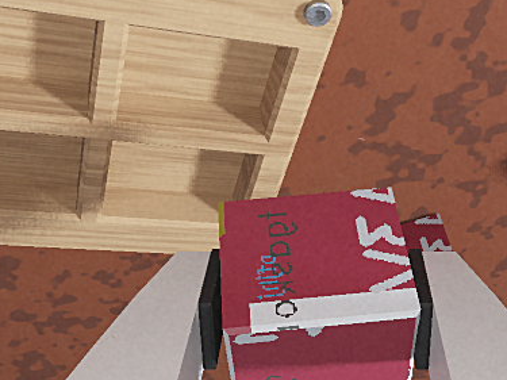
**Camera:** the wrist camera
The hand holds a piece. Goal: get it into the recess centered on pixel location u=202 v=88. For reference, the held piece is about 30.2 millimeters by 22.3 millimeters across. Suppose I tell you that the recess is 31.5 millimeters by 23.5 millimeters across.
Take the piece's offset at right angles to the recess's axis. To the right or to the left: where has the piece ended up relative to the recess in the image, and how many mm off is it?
To the right, 15.0 mm
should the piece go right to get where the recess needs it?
no
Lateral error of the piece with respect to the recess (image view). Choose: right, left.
Right
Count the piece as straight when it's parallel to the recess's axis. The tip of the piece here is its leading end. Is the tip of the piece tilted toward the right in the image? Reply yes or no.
yes
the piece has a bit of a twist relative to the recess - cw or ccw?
ccw
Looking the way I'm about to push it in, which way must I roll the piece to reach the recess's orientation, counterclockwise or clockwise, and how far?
Clockwise, 17°.
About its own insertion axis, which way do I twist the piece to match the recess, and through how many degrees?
Clockwise, through 17 degrees.
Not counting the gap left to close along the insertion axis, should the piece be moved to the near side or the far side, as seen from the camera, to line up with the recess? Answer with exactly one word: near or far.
near
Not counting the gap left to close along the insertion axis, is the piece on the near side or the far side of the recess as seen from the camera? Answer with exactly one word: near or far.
far
